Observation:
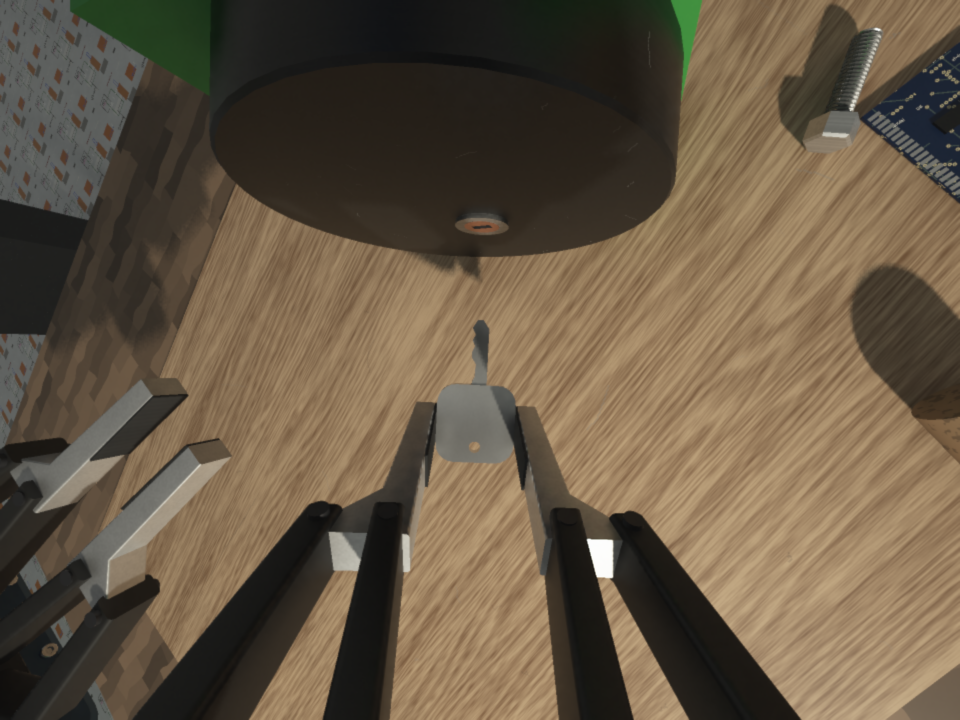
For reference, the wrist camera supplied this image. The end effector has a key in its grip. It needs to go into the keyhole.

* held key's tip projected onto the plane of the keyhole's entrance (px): [484, 225]
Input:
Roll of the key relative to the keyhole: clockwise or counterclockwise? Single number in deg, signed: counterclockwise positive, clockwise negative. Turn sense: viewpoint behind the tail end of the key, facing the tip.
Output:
-24
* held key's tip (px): [480, 320]
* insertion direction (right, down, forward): [0.04, -1.00, -0.04]
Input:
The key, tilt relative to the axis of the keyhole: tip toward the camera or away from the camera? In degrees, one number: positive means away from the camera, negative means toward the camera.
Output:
0
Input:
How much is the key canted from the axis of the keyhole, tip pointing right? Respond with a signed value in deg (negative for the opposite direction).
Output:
0
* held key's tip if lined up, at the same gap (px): [477, 320]
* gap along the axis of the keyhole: 33 mm
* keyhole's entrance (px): [481, 227]
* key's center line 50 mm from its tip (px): [473, 459]
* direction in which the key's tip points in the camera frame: [0.05, -1.00, -0.05]
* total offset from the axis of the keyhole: 2 mm
